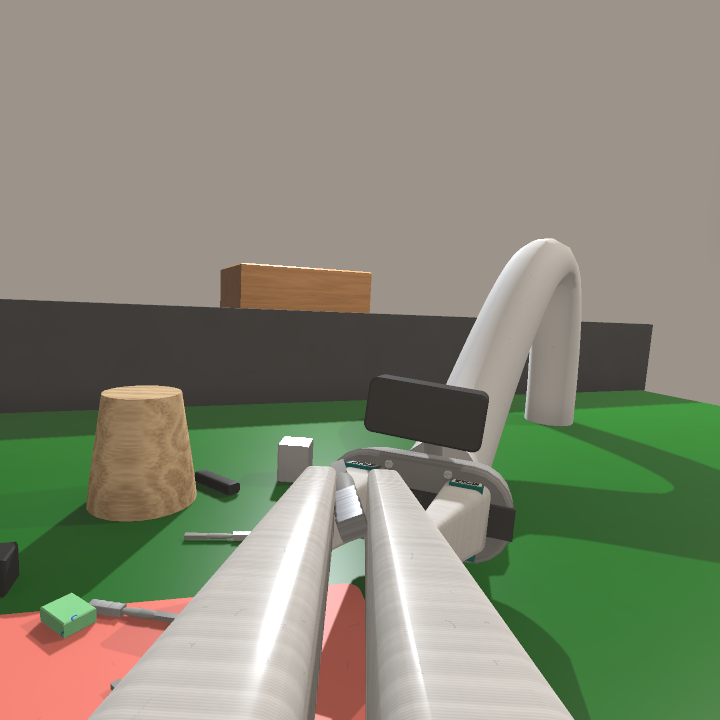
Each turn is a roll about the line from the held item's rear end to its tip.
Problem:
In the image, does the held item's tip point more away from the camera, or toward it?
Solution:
away

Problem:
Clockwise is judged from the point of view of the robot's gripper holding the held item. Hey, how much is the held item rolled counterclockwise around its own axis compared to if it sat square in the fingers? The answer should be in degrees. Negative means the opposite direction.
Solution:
+21
